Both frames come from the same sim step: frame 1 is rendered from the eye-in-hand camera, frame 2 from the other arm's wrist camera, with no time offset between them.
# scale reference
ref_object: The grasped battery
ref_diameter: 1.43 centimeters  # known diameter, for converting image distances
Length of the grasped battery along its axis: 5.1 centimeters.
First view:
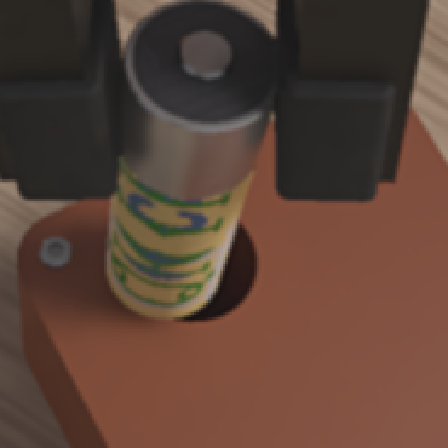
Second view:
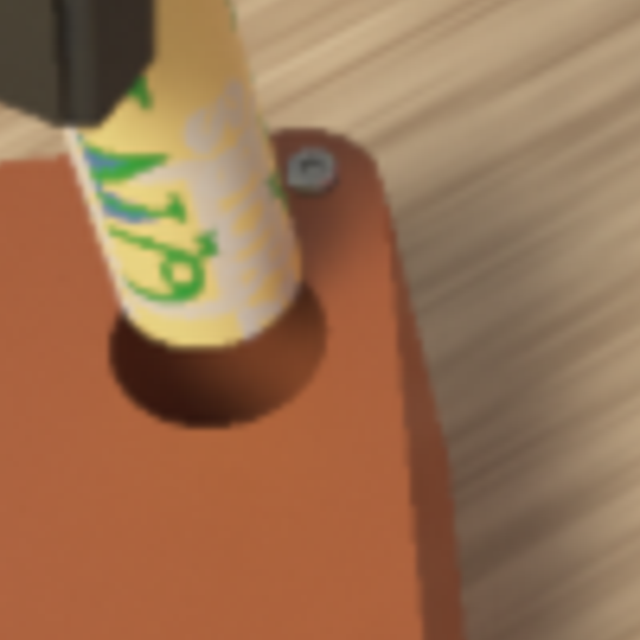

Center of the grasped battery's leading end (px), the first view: (163, 266)
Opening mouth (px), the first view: (191, 260)
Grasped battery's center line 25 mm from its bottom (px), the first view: (180, 180)
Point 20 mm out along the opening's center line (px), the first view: (210, 194)
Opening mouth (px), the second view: (218, 340)
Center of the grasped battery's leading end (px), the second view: (210, 277)
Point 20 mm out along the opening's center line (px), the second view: (161, 160)
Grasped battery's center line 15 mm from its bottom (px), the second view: (168, 139)
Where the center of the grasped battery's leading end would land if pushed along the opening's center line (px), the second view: (216, 297)
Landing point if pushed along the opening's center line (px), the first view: (161, 273)

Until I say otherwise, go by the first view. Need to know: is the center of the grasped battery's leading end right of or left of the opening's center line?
Left

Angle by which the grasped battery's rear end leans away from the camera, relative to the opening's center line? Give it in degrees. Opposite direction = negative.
0

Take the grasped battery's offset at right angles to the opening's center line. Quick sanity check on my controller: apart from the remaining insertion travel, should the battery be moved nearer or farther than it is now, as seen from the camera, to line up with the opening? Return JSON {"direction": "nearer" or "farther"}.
{"direction": "farther"}

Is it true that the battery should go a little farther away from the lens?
Yes

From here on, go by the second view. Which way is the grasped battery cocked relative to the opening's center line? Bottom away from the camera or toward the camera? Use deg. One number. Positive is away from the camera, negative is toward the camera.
-1
